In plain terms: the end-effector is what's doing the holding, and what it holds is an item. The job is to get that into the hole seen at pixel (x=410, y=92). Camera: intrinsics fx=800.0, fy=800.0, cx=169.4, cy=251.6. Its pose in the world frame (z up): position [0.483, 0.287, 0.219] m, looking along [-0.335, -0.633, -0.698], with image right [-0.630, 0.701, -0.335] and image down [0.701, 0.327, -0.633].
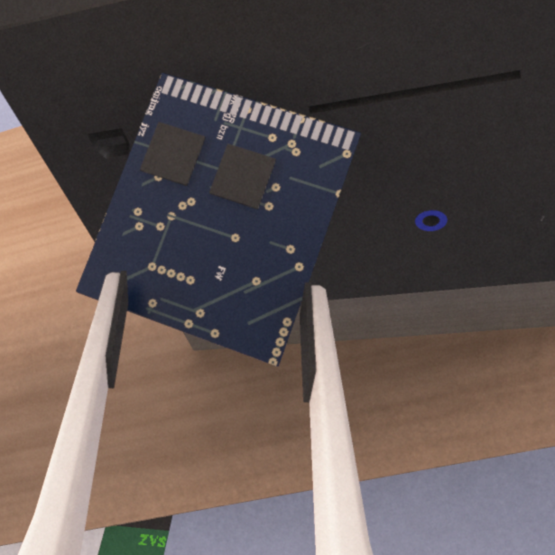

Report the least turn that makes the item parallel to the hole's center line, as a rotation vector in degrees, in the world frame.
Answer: [12, -19, 23]
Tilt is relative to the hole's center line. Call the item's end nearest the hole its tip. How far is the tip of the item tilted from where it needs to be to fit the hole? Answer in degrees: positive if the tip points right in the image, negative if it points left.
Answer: +17°
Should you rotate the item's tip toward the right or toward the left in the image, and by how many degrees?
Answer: Toward the left, 17°
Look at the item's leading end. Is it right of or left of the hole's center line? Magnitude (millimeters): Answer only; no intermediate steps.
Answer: Left, 28.6 mm
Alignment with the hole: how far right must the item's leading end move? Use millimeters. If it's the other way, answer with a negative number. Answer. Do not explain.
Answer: 28.6
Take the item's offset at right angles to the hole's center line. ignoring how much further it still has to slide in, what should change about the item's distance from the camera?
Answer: make it farther
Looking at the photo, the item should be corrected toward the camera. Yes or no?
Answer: No
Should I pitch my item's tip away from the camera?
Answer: Yes.
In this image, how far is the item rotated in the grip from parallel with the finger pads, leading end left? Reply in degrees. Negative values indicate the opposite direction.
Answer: -17
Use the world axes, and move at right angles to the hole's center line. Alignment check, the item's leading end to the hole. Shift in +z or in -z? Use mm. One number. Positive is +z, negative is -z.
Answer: -12.0
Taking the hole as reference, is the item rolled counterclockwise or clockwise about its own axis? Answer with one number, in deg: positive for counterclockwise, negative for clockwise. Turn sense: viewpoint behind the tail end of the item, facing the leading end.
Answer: -19
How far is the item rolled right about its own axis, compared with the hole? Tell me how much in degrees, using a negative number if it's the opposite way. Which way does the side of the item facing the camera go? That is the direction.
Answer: 19
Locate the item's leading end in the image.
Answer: (259, 102)
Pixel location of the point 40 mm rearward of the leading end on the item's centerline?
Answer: (185, 299)
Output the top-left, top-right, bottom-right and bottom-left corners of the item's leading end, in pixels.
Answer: (162, 72), (360, 131), (359, 134), (163, 75)
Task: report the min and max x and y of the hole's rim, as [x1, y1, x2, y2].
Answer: [308, 69, 521, 113]
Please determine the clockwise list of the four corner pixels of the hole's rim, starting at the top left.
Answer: (308, 106), (520, 69), (521, 78), (310, 113)
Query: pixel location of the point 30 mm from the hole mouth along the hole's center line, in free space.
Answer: (417, 204)
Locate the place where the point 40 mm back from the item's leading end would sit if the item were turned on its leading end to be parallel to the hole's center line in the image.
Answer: (239, 266)
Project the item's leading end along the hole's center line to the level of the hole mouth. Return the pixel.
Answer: (263, 69)
